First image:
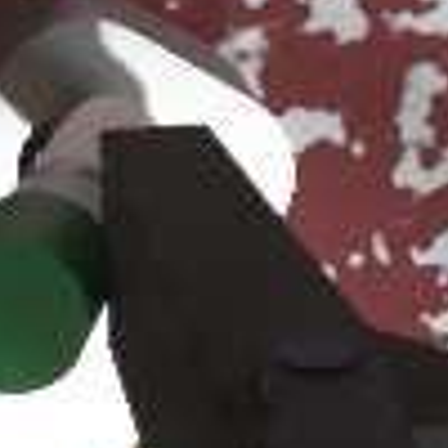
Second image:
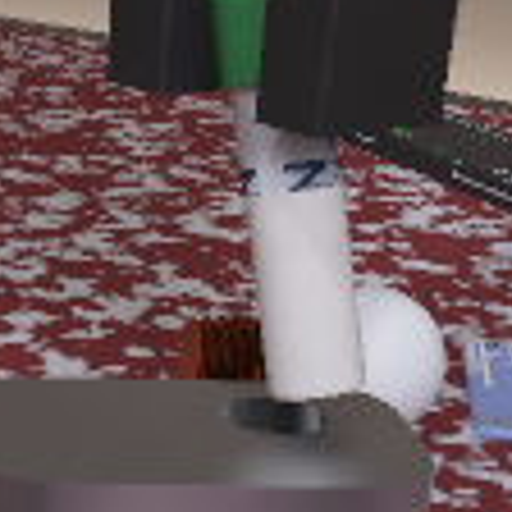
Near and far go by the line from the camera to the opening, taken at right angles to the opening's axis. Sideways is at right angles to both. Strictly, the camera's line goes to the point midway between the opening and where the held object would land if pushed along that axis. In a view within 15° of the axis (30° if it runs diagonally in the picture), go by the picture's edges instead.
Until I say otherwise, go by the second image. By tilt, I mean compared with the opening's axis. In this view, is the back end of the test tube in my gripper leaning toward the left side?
Yes
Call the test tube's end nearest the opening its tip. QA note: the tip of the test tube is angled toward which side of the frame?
Right
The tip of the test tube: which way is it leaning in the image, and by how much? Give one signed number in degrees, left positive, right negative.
-12.9°
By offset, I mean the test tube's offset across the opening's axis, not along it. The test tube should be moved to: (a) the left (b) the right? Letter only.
a
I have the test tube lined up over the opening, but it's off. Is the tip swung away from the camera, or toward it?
Toward the camera.
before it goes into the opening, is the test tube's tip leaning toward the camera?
yes
